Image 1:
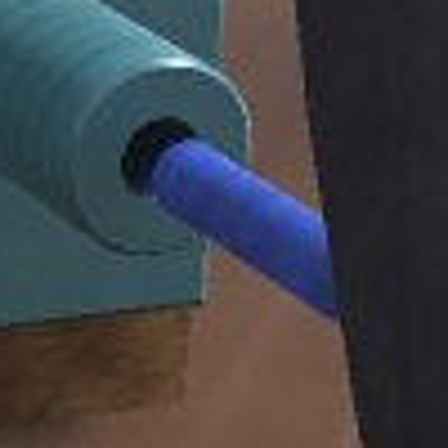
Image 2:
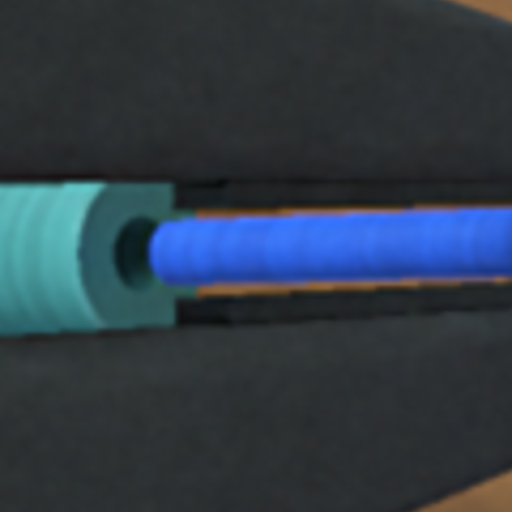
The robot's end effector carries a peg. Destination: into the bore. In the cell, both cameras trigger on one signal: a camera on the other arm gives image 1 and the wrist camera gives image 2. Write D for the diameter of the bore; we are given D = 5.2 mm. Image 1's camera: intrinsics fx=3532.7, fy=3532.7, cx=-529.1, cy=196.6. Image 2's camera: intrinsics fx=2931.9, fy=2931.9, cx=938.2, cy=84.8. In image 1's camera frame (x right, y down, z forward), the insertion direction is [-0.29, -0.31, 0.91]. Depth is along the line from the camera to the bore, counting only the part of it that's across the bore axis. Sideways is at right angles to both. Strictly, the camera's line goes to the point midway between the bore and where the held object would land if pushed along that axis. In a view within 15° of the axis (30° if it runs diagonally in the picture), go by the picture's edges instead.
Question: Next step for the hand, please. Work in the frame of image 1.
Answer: It's lined up and straight, so guide it straight in.
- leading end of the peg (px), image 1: x=185, y=177
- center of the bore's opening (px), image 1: x=161, y=159
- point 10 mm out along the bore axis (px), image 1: x=245, y=213
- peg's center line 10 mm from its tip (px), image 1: x=271, y=232
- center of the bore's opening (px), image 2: x=141, y=254
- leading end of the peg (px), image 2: x=174, y=253
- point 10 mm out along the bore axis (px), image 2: x=250, y=250
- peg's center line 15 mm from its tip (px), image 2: x=342, y=248
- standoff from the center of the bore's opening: 2.9 mm
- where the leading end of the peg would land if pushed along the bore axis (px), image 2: x=143, y=254
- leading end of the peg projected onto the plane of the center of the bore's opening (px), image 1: x=161, y=161
